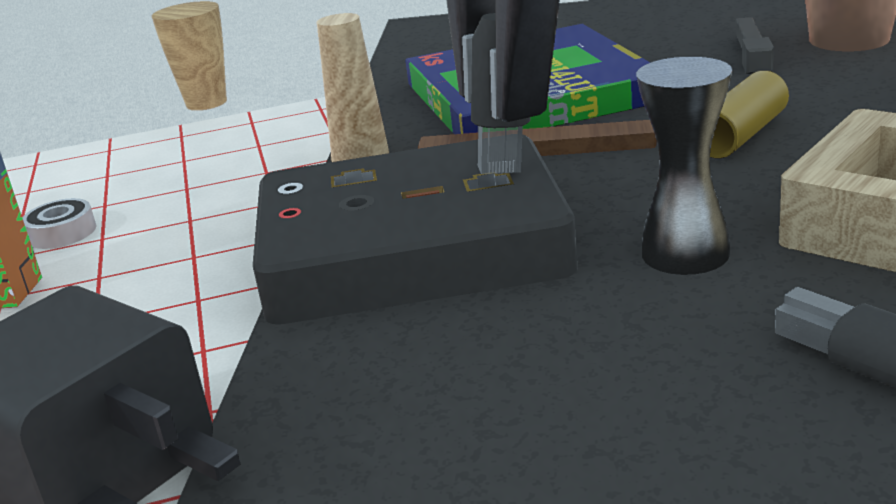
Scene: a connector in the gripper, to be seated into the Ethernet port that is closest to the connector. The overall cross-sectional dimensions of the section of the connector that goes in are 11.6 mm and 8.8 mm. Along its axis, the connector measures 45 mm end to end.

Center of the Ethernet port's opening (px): (488, 182)
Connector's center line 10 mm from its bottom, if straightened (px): (495, 137)
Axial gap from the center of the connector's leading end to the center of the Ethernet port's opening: 2.3 mm
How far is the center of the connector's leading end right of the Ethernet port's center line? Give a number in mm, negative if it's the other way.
+3.5
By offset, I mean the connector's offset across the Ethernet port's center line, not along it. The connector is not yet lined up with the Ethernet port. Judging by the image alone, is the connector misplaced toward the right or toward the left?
Toward the right
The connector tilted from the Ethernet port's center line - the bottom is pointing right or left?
Left
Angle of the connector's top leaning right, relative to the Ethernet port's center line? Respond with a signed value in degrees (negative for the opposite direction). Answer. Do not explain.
+7
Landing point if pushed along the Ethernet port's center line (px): (499, 176)
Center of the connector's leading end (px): (499, 169)
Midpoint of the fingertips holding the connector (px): (501, 106)
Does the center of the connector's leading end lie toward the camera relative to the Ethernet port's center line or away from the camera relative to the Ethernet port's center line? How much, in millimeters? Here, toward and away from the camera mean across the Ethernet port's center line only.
2.8 mm away
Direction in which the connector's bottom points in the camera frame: [-0.01, 0.89, 0.45]
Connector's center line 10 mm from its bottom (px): (500, 137)
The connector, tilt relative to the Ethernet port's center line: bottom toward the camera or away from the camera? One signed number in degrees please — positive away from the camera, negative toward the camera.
-1
